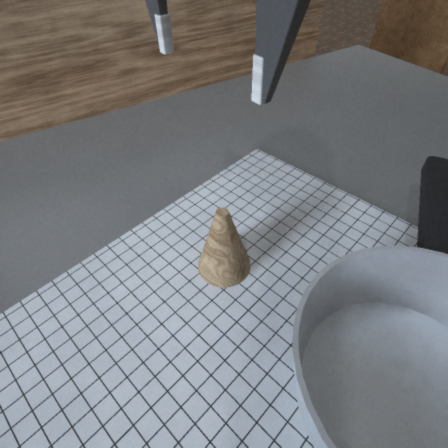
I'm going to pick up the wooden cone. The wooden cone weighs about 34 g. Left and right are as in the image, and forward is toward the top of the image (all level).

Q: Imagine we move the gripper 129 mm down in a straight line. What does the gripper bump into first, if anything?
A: Nothing
